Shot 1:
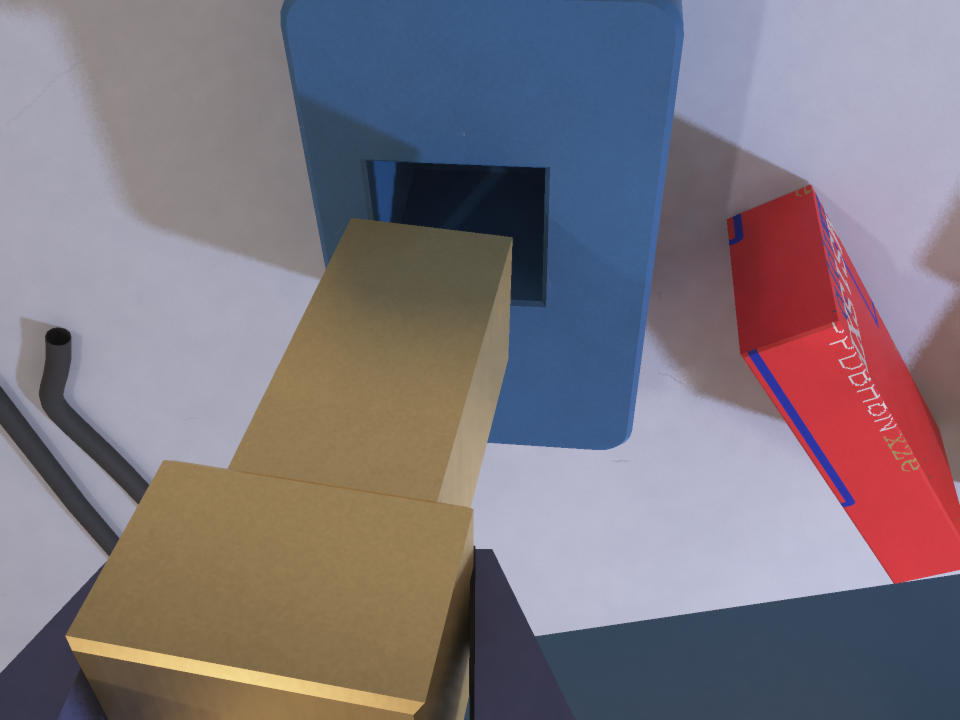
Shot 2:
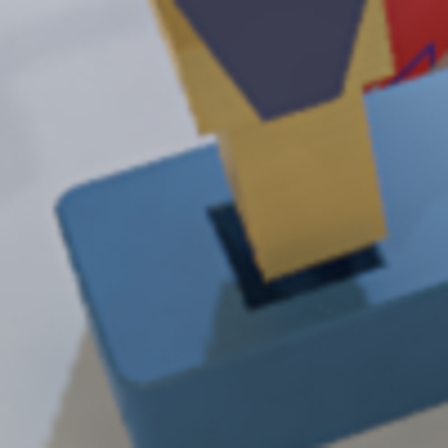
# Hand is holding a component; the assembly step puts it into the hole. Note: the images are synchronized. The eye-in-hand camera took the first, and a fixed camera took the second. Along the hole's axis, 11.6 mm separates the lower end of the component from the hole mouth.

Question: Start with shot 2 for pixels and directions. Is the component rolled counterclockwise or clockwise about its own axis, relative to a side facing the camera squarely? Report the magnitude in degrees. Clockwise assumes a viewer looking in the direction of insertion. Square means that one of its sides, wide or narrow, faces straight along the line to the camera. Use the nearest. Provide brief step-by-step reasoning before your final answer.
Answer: Across its leading end, its midline runs from (246, 230) to (367, 189)
Square to the camera, that would run from (244, 223) to (369, 195)
So it's rolled about 8° counterclockwise
Answer: 8 degrees counterclockwise

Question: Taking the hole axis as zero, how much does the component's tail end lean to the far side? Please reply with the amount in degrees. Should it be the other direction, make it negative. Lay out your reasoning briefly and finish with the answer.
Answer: Leading end at (307, 209)
30 mm back along its center line: (288, 129)
If it were straight, that would be at (292, 118)
The difference has a component of 9.8 px to the near side
At about 3.47 px/mm, that's 9.8 / 3.47 = 2.8 mm
Its tail end leans asin(2.8 / 30) = 5° that way, so its leading end points to the far side
Answer: -5

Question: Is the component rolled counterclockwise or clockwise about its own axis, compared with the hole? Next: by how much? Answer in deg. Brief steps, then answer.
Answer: Across its leading end, its midline runs from (246, 230) to (367, 189)
Matched to the hole, that would run from (246, 231) to (366, 188)
So it's rolled about 1° clockwise
Answer: 1 degree clockwise

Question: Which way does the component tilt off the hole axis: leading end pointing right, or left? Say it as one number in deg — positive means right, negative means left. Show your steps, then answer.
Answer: Leading end at (307, 209)
30 mm back along its center line: (288, 129)
If it were straight, that would be at (292, 118)
The difference has a component of 5.6 px left
At about 4.78 px/mm, that's 5.6 / 4.78 = 1.2 mm
Its tail end leans asin(1.2 / 30) = 2° that way, so its leading end points right
Answer: 2

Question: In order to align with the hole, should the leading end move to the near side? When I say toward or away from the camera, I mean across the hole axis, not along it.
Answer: no

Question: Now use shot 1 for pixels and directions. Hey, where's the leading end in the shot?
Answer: (433, 291)

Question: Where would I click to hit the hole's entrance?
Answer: (458, 237)

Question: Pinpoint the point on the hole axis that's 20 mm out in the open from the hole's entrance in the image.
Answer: (444, 311)

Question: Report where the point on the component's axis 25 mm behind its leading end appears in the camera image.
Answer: (398, 387)

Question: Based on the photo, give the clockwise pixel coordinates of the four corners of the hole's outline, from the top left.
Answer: (365, 163), (545, 170), (541, 304), (382, 295)

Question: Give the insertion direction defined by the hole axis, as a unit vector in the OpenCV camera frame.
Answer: [0.11, -0.72, 0.68]

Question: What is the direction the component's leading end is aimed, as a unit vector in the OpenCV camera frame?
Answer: [0.19, -0.68, 0.71]

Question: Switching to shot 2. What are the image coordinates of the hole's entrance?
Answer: (294, 237)

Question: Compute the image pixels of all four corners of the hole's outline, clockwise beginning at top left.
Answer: (207, 209), (337, 168), (384, 264), (249, 309)

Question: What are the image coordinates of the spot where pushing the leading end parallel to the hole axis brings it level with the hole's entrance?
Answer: (312, 242)

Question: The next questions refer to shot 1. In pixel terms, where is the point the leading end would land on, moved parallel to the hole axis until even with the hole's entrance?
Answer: (441, 249)

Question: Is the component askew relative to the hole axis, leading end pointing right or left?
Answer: right

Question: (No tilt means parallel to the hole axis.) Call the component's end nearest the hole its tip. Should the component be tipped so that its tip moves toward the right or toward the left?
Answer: Its tip should move toward the left.
